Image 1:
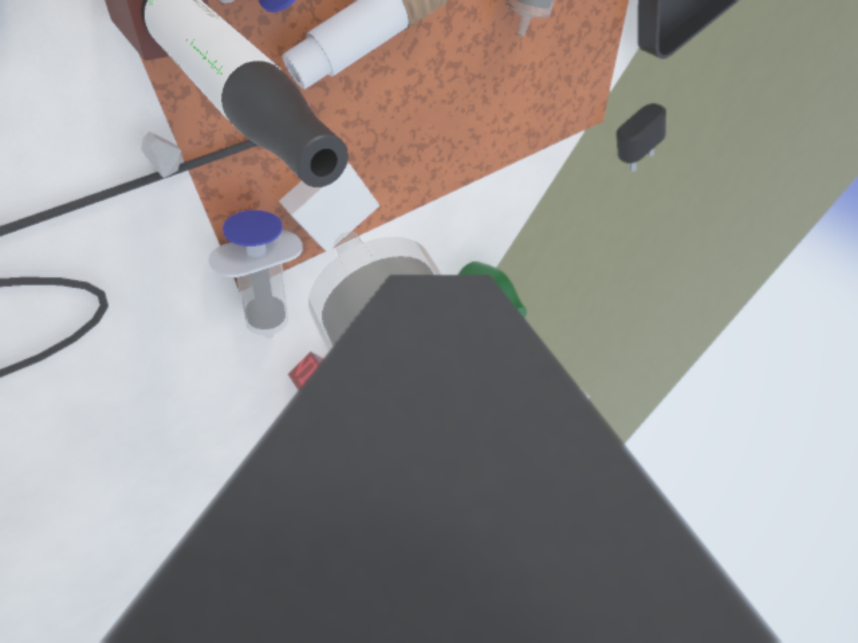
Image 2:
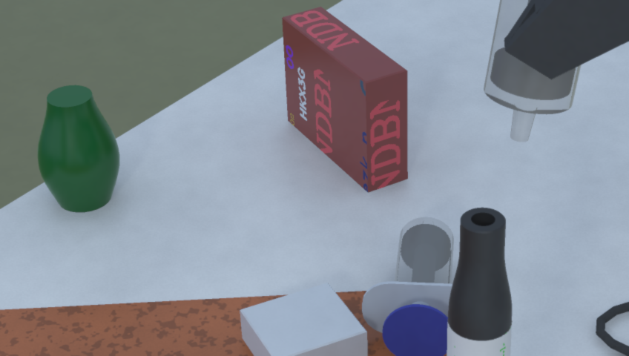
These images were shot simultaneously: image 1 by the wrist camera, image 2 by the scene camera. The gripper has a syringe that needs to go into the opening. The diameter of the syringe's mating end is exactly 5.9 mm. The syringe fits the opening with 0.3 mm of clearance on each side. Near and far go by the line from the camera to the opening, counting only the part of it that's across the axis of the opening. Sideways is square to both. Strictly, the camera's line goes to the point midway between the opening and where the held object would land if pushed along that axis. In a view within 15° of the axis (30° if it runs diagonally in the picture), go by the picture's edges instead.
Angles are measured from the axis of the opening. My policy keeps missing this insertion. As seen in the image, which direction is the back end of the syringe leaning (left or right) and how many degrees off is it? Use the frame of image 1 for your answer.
Left, 10.5 degrees

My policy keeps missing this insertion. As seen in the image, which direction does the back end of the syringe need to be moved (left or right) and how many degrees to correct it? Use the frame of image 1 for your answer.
Right, 10.5 degrees

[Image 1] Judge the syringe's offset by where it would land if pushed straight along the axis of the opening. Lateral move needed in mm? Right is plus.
8 mm
